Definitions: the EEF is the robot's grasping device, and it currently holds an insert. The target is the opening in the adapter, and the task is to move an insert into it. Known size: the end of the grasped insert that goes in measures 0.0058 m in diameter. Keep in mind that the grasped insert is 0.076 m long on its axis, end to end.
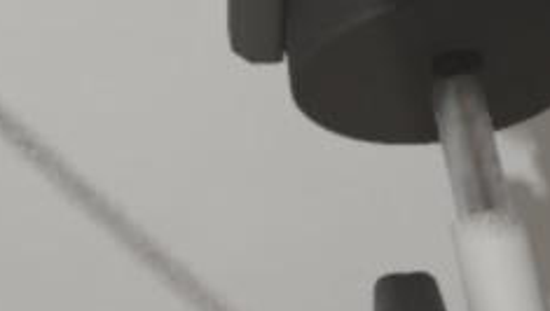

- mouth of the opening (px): (456, 64)
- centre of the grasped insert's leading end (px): (454, 83)
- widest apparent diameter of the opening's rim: 55 px
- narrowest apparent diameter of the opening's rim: 26 px
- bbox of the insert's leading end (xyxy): [433, 74, 475, 91]
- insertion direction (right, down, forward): [-0.07, -0.79, 0.61]
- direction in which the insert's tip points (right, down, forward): [-0.12, -0.85, 0.51]
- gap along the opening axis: 3.5 mm
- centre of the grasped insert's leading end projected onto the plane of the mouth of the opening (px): (448, 56)
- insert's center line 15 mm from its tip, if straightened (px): (481, 209)
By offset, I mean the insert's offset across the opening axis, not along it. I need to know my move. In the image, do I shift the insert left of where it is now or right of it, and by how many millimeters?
Right of it, 0.7 mm
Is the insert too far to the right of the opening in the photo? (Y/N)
N
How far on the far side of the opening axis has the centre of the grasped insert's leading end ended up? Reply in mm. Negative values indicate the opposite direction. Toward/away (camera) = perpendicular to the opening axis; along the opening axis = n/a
-2.1
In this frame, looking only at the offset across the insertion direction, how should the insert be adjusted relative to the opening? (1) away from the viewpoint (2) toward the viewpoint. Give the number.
1
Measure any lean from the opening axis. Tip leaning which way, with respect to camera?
Toward the camera.
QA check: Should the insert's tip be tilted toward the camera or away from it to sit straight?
The tip should be tilted 7° away from the camera.
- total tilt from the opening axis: 7 degrees
